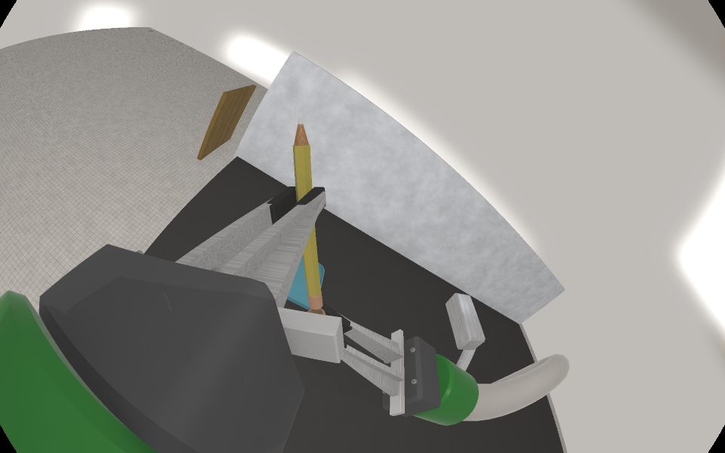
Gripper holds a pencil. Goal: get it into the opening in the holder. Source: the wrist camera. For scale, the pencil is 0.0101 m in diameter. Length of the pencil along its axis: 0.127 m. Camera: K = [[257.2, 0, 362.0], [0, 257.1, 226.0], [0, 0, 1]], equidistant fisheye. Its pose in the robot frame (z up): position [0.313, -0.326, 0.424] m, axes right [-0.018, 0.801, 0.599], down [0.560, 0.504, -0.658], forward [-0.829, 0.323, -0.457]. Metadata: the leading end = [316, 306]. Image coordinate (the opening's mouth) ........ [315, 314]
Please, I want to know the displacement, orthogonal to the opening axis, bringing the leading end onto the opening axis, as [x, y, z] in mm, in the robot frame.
[4.7, -0.2, 0.0]

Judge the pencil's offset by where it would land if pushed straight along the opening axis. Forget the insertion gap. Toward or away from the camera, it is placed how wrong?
Too far away from the camera

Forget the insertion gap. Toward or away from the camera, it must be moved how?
Toward the camera

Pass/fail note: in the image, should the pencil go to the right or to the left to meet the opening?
To the left

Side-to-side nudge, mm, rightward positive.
-2 mm

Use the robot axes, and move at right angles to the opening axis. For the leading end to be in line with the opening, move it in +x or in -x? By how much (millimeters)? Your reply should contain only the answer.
+x, 5 mm

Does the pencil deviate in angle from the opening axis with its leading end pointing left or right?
Left

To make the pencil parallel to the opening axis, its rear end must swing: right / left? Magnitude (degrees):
Left, 4 deg

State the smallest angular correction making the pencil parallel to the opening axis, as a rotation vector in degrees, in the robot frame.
[1, 7, 6]

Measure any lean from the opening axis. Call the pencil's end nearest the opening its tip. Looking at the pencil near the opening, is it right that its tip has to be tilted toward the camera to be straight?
No

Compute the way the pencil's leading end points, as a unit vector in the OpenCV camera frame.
[0.00, 0.92, 0.39]

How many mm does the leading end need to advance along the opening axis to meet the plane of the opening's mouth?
4 mm

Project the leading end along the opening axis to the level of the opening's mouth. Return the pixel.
[316, 309]
